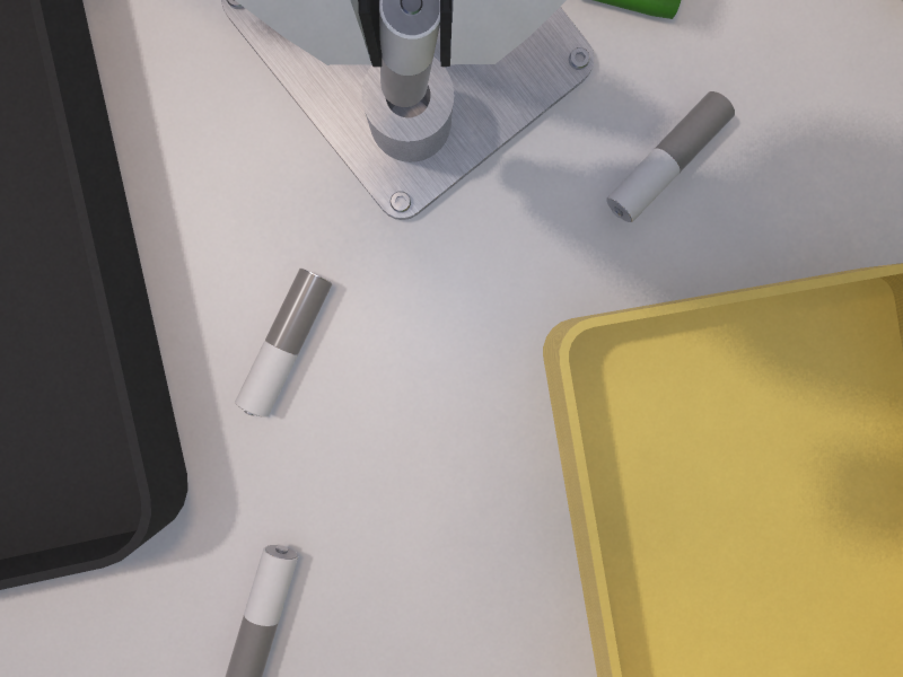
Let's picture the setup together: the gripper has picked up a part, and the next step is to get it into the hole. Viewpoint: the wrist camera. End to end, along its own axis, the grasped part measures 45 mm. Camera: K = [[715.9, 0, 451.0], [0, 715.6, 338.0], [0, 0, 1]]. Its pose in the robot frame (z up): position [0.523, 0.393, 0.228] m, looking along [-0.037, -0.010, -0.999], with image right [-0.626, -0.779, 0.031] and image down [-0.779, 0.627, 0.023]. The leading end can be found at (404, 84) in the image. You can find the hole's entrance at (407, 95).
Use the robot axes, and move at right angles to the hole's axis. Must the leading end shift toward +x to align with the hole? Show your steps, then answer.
Move to the right ≈ 0.7 mm, along [-0.55, -0.84, 0.00]
Move further from the camera ≈ 5.6 mm, along [0.84, -0.55, 0.00]
x: 0.7 × -0.55 + 5.6 × 0.84 = 4.3 mm
So: yes
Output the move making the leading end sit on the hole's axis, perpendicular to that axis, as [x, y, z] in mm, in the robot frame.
[4.3, -3.6, 0.0]
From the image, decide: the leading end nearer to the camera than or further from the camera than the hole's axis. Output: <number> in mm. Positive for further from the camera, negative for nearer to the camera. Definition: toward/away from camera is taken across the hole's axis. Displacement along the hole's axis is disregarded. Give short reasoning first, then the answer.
Leading end at (404, 84), hole at (407, 95)
Gap along the axis ≈ 25.6 mm
Pushed straight in, it lands at (407, 116)
Its miss has a component of 21.5 px nearer to the camera
Scale that way ≈ 3.86 px/mm
Offset = 21.5 / 3.86 = 5.6 mm
So: -5.6
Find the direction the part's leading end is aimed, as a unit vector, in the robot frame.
[0.07, 0.03, -1.00]
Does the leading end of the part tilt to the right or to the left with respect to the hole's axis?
left
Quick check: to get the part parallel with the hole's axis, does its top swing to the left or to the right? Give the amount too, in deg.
left, 3°
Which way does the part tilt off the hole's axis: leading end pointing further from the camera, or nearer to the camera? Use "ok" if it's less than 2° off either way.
further
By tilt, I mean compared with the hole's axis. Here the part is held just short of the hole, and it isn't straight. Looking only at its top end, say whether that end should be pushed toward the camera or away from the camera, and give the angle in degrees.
Away from the camera, 3°
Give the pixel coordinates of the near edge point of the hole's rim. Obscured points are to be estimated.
(410, 117)
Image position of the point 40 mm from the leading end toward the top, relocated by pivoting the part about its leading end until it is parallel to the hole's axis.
(395, 5)
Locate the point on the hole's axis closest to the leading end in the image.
(404, 58)
